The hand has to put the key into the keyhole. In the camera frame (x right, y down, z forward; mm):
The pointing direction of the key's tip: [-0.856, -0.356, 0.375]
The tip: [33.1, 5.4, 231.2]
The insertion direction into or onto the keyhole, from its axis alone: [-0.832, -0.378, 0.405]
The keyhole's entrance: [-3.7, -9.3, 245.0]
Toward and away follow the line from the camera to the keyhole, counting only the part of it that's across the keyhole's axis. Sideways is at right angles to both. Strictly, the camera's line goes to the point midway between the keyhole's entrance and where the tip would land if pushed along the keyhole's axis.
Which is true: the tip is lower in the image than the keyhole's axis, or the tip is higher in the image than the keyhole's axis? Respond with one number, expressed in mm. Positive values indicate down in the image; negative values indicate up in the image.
-2
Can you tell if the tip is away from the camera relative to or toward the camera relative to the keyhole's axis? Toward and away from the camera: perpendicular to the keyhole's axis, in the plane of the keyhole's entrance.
away
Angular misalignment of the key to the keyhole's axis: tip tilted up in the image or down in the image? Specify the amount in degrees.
down, 2°
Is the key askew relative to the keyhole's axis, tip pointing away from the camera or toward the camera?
toward
